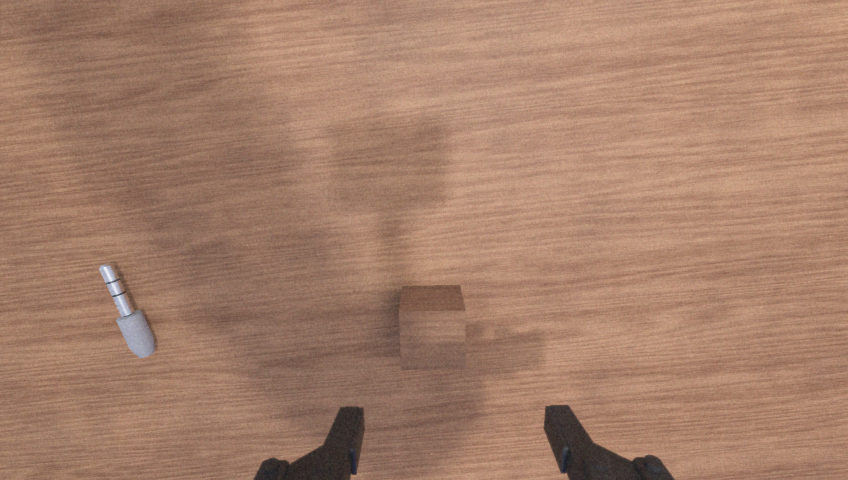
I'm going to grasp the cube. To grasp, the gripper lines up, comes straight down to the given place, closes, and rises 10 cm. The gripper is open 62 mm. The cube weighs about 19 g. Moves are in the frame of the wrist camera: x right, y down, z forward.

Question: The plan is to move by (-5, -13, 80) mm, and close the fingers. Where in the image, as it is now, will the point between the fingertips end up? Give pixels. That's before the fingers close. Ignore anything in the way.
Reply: (433, 329)

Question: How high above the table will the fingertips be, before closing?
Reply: 11 mm

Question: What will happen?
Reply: It's held firmly, and lifts cleanly.

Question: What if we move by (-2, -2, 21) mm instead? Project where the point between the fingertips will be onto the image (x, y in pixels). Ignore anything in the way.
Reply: (445, 389)

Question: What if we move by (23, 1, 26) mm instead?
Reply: (505, 392)

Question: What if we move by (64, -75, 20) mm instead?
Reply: (613, 204)

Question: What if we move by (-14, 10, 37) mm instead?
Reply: (416, 404)
